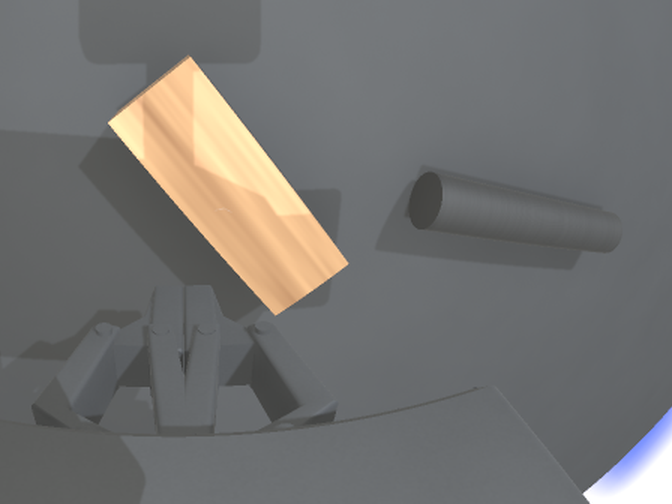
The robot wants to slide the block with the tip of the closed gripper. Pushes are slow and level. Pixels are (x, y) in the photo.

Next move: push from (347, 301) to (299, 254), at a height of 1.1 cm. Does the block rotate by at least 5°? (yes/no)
no
